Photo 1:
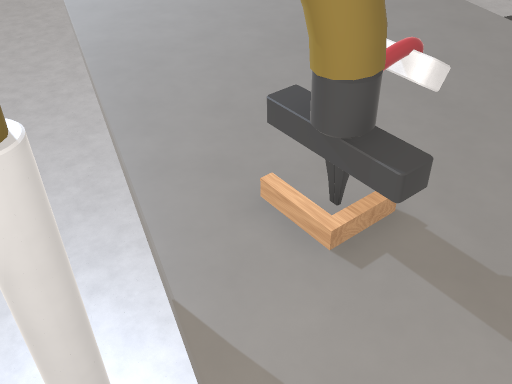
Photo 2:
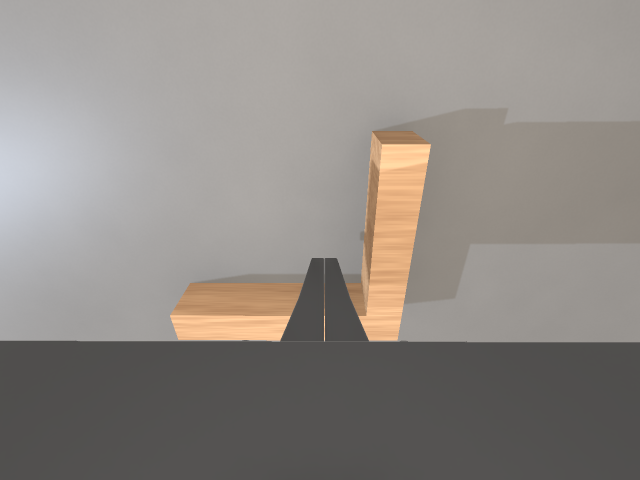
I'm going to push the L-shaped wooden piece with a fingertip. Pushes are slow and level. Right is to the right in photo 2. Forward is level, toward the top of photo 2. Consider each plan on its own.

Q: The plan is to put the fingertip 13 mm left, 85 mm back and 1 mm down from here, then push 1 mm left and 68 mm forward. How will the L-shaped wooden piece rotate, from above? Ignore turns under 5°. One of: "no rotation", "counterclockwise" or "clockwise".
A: clockwise

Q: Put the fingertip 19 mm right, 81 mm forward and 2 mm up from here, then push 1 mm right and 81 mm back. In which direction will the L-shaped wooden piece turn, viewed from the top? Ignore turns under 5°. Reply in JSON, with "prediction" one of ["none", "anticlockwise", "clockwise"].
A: {"prediction": "clockwise"}

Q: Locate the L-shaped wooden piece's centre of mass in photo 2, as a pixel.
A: (326, 279)

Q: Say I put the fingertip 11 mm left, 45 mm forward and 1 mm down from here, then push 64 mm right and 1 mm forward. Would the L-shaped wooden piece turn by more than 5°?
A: Yes.

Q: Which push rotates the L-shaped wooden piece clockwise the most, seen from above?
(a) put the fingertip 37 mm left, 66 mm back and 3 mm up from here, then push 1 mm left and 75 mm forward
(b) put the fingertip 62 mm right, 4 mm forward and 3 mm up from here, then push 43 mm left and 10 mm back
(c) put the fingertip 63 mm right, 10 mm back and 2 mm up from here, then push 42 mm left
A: (a)

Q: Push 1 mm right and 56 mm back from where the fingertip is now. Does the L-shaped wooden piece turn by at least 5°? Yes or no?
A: No

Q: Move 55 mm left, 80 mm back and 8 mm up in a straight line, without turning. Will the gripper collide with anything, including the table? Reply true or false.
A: true

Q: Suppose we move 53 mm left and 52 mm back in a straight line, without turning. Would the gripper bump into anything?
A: Yes.

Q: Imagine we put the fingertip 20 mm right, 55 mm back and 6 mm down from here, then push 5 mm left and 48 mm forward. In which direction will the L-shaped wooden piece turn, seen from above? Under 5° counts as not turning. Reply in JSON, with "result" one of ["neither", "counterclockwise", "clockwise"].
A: {"result": "counterclockwise"}

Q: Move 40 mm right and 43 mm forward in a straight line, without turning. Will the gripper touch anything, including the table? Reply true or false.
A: true

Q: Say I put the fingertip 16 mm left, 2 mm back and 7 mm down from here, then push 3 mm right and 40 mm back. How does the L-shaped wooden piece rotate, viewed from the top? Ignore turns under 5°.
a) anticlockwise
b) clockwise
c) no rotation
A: a

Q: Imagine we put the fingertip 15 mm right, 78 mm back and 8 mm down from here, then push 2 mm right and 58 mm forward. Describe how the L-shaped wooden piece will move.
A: It slides, and turns counterclockwise by about 15° (seen from above).

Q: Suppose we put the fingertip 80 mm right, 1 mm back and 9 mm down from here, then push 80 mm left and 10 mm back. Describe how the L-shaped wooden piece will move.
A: It slides along with almost no turn.

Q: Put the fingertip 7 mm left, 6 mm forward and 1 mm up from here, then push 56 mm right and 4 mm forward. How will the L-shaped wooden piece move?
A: It slides, and turns clockwise by about 15° (seen from above).
